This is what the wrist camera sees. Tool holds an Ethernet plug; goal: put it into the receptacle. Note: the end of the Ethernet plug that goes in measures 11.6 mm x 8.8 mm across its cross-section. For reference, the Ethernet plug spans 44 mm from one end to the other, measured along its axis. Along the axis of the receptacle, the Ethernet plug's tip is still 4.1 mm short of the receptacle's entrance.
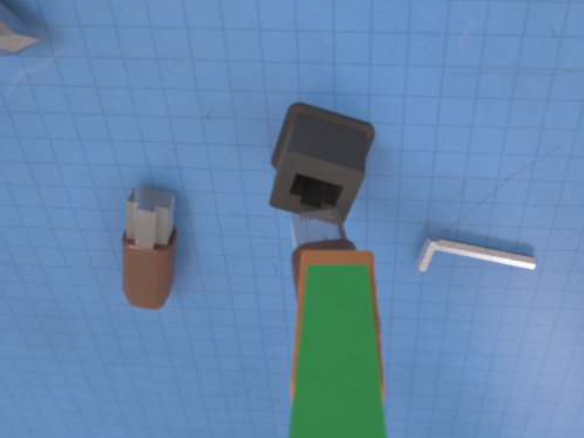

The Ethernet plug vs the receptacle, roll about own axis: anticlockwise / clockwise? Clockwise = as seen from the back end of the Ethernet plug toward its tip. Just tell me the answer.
Anticlockwise

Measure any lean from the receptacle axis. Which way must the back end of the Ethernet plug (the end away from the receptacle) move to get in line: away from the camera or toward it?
Away from the camera

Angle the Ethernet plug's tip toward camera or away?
toward

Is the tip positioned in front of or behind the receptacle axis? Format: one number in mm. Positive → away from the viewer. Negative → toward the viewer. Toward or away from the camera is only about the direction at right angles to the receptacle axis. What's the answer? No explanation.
6.6

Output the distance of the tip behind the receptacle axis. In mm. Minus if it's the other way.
6.6

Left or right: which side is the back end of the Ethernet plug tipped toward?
Right

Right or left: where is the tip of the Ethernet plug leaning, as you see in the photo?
left

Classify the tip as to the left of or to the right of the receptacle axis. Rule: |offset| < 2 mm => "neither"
neither

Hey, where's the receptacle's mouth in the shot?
(316, 190)

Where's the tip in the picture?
(314, 221)

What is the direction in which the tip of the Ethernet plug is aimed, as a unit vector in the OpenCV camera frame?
[-0.17, -0.40, 0.90]

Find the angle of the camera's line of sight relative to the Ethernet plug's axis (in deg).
35.4

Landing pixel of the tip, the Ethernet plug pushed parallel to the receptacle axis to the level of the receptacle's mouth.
(316, 209)

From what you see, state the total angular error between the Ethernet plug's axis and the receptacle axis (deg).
17.4
